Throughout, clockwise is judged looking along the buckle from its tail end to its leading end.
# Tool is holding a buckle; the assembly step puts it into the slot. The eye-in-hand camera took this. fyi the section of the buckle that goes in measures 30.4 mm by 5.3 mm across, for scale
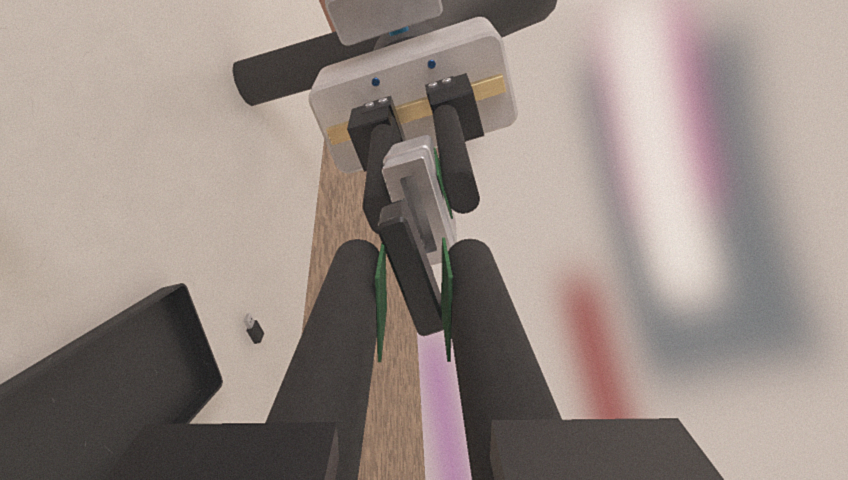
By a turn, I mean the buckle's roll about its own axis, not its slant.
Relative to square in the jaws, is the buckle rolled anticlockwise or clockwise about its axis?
Anticlockwise
